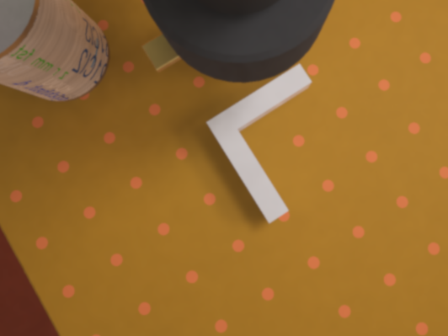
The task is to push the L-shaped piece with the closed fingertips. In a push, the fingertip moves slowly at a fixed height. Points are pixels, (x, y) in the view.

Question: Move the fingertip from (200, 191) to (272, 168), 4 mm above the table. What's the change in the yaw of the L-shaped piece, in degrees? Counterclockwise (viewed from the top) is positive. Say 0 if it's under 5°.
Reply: 27

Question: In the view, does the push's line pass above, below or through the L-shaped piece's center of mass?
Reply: Below it

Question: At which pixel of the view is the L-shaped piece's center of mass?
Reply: (256, 136)

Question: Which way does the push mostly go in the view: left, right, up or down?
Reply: right
